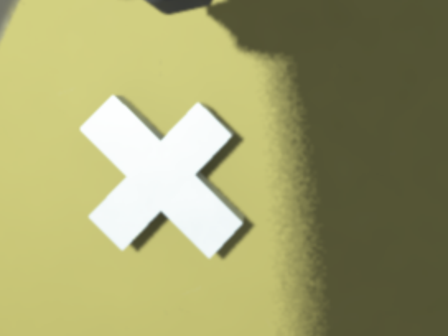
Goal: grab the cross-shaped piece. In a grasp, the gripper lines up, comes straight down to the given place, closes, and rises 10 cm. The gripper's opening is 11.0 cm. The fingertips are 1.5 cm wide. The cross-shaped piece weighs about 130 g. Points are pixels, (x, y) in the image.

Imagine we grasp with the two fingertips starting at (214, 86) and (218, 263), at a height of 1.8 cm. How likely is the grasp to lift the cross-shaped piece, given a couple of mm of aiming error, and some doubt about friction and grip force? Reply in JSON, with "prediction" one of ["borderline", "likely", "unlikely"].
{"prediction": "borderline"}
